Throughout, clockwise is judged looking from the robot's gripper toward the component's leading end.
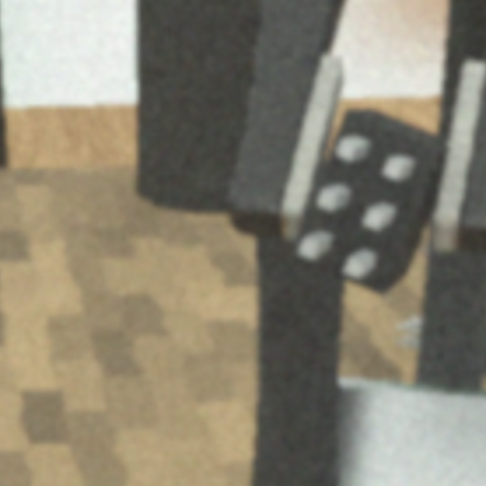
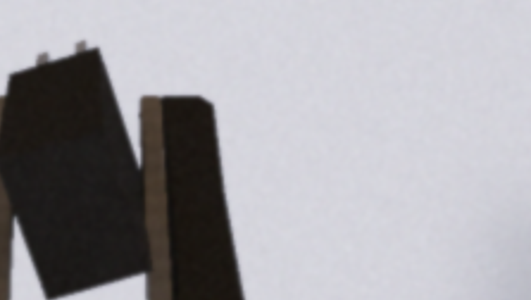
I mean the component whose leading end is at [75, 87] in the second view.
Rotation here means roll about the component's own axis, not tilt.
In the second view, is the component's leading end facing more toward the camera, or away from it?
away
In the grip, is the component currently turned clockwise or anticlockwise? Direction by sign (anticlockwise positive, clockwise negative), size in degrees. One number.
18.0
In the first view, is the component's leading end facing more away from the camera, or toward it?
toward
